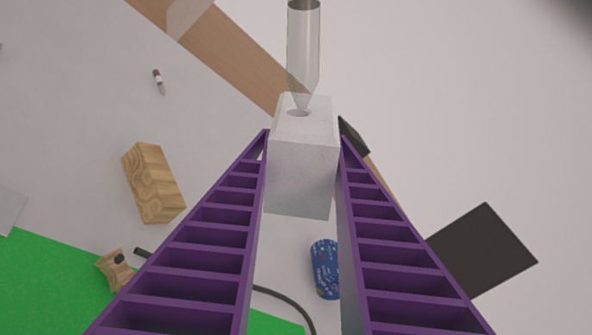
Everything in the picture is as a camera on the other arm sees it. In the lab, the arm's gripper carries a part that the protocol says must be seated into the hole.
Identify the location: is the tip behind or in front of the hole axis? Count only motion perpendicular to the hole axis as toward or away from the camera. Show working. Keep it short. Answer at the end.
Tip at (301, 109), hole at (297, 111)
Gap along the axis ≈ 21.5 mm
Pushed straight in, it lands at (293, 182)
Its miss has a component of 69.1 px toward the viewer
Scale that way ≈ 1.41 px/mm
Offset = 69.1 / 1.41 = 49.0 mm
Answer: in front
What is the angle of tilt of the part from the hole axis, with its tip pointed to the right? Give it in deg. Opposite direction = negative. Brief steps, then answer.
Tip at (301, 109)
20 mm back along its center line: (303, 28)
If it were straight, that would be at (310, 25)
The difference has a component of 7.1 px to the left
At about 4.29 px/mm, that's 7.1 / 4.29 = 1.7 mm
Its back end leans asin(1.7 / 20) = 5° that way, so its tip points to the right
Answer: 5
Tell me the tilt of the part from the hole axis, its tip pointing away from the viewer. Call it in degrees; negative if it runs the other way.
-29
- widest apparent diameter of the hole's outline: 22 px
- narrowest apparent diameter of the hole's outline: 9 px
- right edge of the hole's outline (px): (309, 112)
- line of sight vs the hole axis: 67°
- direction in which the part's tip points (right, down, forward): [-0.03, 1.00, -0.06]
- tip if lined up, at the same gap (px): (303, 56)
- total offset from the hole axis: 48.9 mm
